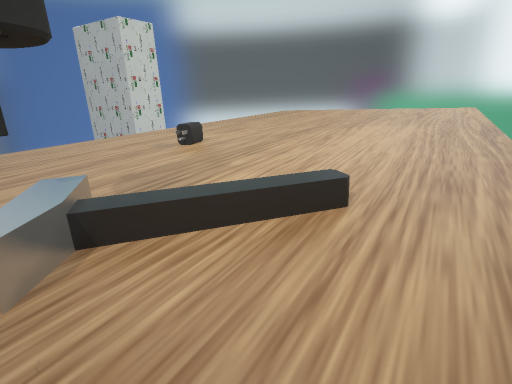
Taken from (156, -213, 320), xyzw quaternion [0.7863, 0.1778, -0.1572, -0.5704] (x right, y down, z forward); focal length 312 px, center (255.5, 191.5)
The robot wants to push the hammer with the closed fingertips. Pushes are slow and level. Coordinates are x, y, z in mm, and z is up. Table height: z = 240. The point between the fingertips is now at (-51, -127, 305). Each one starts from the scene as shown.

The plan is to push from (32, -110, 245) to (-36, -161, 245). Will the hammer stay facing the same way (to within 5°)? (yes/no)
no

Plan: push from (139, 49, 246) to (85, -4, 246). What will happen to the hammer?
It slides along with almost no turn.

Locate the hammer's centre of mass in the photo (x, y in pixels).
(67, 217)
